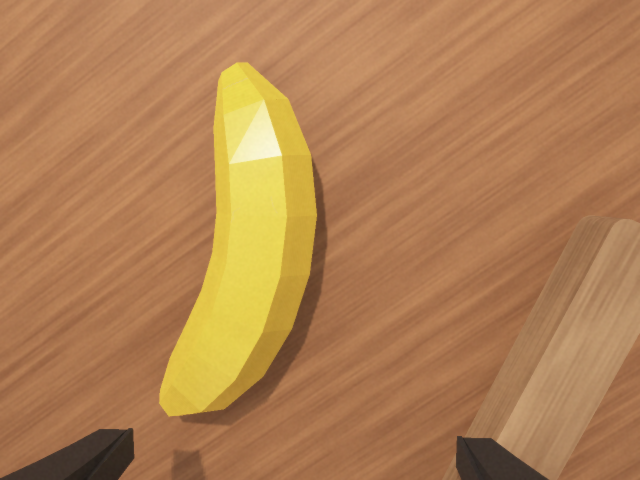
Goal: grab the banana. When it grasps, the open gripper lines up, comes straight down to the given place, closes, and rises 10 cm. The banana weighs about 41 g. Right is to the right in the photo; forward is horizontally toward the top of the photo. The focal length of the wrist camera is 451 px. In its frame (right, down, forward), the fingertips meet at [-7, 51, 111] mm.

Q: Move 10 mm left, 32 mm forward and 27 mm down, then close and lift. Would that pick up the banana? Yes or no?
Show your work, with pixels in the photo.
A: Open fingertips: [136, 291] and [401, 295]
Their height above the table: 7 mm
Way in: clear.
The fingers overlap it by 17 mm from their tips.
Width at the pads: 31 mm
Once gripped, the pads press on it about 15° from head-on.
Weight: about 41 g
Center of mass: [245, 259], 12 mm horizontally from the middle of where it's gripped
The pads can hold that.
Answer: Yes

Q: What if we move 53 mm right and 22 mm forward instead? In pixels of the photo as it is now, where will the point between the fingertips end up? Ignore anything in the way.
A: [515, 361]

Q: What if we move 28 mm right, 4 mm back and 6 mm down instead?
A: [403, 451]
